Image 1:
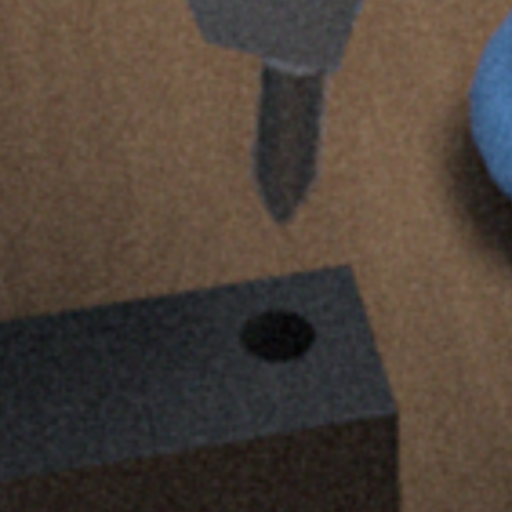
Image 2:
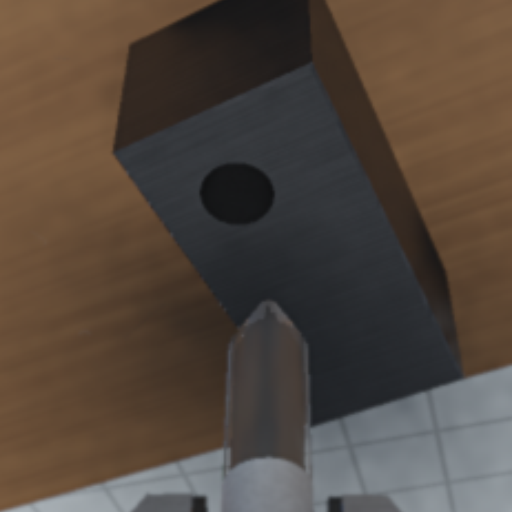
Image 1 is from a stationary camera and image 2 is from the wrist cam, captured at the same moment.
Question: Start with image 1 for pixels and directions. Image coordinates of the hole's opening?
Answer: (277, 336)
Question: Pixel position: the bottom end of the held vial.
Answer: (281, 222)
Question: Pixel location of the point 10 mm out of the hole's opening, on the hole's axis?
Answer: (274, 282)
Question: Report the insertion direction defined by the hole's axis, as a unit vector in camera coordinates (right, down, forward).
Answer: [-0.05, 0.63, 0.77]
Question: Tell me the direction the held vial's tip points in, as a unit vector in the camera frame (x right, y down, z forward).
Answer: [-0.14, 0.62, 0.77]
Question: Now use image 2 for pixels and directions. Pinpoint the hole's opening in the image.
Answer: (237, 194)
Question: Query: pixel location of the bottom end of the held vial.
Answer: (268, 308)
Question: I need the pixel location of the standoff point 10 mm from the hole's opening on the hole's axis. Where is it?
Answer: (236, 242)
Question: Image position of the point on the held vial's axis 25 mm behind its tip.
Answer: (267, 458)
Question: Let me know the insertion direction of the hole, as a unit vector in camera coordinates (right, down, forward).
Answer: [-0.02, -0.80, 0.60]
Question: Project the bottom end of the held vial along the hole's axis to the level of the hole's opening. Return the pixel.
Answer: (268, 179)
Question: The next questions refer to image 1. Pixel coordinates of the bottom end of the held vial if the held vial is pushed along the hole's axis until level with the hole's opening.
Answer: (288, 361)
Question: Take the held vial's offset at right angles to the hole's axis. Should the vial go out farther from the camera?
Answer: Yes
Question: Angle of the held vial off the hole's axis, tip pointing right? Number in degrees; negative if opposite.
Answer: -5
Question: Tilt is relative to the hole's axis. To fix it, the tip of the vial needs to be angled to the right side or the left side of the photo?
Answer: It needs to be angled to the right side.
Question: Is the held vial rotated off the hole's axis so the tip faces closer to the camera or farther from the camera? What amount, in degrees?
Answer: Farther, 1°
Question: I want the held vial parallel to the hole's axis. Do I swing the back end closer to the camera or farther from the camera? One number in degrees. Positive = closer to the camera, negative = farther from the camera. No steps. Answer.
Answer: -1
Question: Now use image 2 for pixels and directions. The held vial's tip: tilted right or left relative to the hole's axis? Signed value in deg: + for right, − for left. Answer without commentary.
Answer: +1
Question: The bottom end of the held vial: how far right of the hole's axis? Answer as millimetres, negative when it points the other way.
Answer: +4.2
